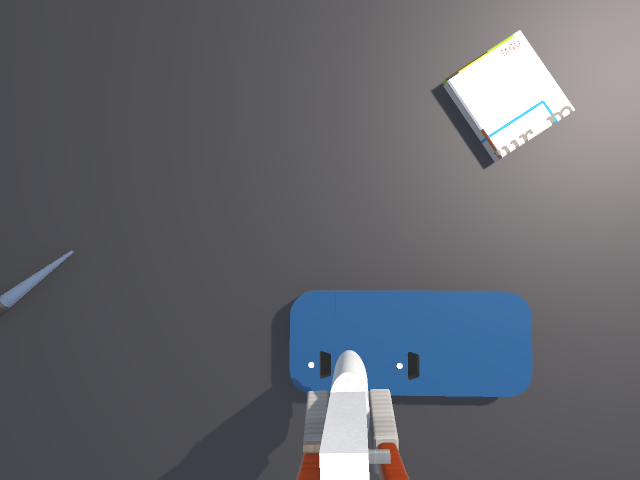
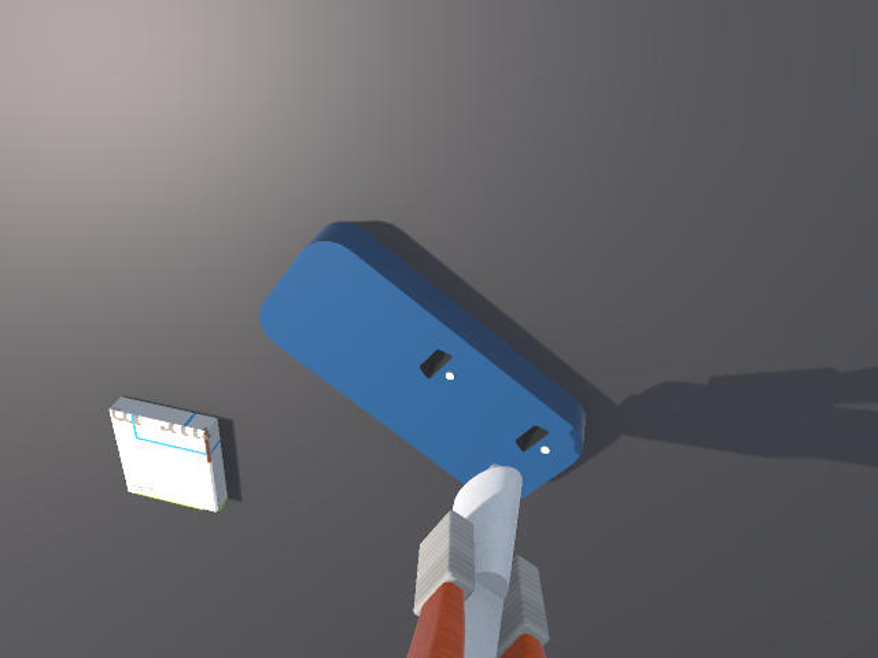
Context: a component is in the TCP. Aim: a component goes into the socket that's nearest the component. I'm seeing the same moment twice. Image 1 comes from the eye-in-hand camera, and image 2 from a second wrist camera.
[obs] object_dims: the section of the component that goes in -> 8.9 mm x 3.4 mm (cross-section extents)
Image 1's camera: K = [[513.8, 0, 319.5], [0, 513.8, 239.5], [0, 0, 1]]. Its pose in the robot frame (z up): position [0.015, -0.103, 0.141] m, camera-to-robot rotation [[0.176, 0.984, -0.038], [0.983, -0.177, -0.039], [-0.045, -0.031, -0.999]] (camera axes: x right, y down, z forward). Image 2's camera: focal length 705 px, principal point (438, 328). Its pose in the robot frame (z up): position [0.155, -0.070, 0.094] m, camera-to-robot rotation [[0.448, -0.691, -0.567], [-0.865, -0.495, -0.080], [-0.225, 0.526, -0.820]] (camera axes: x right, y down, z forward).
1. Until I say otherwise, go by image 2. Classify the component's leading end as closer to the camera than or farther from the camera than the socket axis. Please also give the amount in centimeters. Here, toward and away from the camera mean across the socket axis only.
0.45 cm closer
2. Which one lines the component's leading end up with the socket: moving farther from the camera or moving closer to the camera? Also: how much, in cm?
0.45 cm farther
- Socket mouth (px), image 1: (325, 364)
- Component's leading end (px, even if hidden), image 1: (350, 379)
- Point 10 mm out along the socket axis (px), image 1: (324, 371)
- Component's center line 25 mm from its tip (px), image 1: (349, 404)
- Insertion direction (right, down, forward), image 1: [0.04, 0.03, 1.00]
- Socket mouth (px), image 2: (530, 437)
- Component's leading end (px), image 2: (490, 475)
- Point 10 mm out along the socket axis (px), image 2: (525, 466)
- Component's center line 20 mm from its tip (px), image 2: (477, 548)
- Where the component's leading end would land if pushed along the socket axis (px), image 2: (504, 417)
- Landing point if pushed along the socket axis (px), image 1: (349, 365)
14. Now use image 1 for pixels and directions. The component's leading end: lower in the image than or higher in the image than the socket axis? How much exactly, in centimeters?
0.00 cm
